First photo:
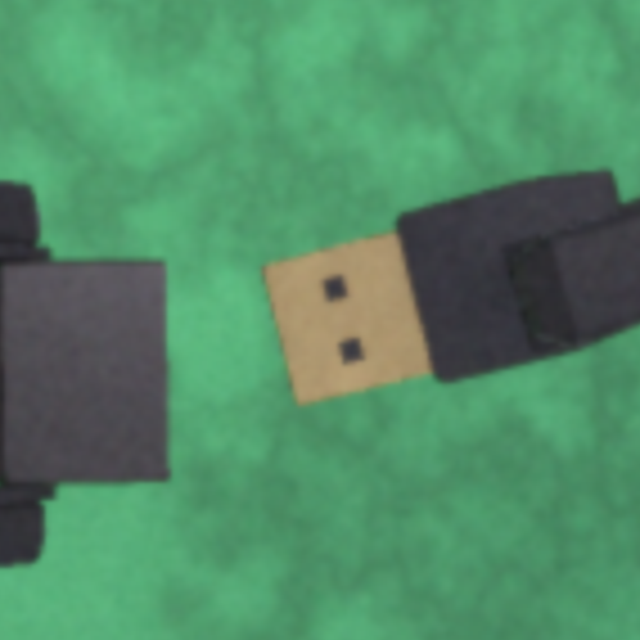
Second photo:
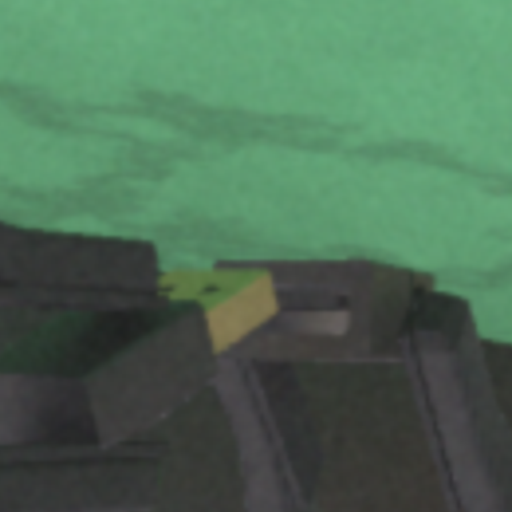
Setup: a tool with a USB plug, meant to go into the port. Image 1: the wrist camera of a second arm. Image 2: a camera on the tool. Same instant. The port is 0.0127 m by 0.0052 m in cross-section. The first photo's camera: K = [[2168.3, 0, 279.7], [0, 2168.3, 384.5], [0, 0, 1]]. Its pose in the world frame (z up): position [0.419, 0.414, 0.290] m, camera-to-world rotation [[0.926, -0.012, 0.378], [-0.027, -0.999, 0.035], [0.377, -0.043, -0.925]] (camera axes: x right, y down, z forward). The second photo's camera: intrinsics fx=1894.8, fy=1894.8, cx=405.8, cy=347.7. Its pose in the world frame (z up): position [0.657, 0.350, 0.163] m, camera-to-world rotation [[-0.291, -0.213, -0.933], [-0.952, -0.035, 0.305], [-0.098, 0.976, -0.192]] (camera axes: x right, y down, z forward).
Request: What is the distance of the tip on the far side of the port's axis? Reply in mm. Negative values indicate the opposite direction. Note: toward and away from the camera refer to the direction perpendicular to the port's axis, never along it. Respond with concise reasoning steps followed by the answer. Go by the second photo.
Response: The second photo: tip at (225, 289), port at (290, 308)
The first photo: tip at (283, 335), port at (158, 371)
Let g be the gap along the axis, d the offset away from the second photo's camera, and s the offset downward in the second photo
s ≈ -1.1 mm
In the second photo it looks 6.7 mm out along the axis: 0.36 g + 0.93 d + 0.01 s = 6.7
In the first photo it looks 10.4 mm out along the axis: 0.99 g - 0.02 d + 0.14 s = 10.4
Solving: g = 10.7 mm, d = 3.1 mm
Answer: +3.1
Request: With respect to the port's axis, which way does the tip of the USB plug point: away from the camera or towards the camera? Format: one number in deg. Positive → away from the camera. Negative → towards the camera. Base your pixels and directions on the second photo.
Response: -11
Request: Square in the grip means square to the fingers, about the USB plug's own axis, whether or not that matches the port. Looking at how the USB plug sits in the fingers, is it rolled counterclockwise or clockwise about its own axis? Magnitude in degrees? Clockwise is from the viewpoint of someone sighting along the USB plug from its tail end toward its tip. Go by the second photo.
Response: 3° clockwise
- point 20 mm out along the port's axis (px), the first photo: (396, 367)
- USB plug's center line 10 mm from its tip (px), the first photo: (398, 305)
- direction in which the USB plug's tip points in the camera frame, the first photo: [-0.94, 0.24, 0.23]
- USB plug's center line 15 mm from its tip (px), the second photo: (136, 348)
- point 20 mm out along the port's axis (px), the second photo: (214, 299)
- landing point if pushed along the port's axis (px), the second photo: (265, 295)
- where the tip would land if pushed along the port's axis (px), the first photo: (155, 337)
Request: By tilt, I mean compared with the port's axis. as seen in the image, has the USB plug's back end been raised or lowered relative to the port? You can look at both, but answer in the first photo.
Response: it's been raised.
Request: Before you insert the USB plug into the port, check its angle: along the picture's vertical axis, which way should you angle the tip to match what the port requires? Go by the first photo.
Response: Up
